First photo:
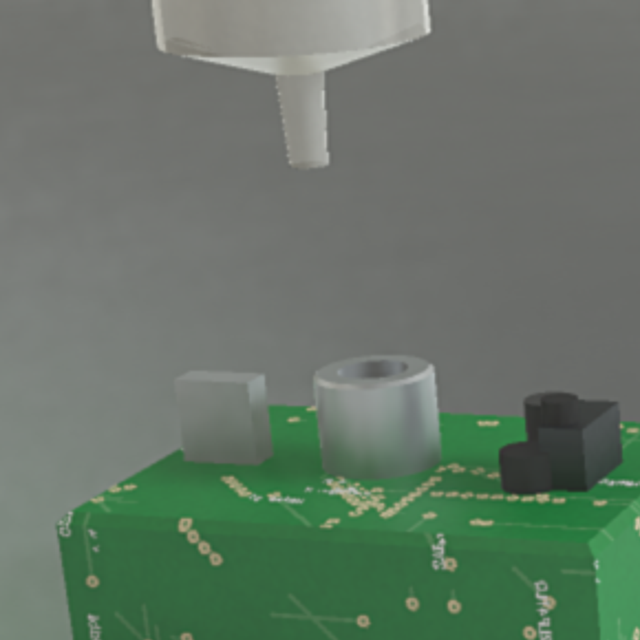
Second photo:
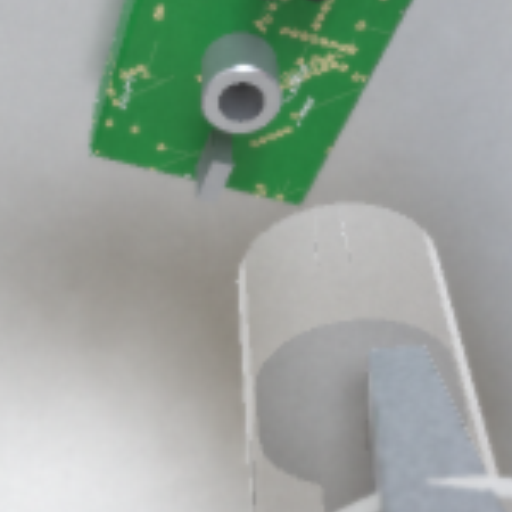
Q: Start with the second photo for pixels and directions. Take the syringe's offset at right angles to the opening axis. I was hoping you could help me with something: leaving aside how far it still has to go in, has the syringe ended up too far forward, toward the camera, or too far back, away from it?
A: back

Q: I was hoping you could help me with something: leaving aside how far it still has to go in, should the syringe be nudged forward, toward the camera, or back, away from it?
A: forward

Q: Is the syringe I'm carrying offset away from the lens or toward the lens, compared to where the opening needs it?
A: It's offset away from the lens.

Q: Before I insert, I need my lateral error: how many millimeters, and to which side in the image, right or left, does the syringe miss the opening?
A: 9 mm, right

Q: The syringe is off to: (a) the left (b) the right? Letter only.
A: b

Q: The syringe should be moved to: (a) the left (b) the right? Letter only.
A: a
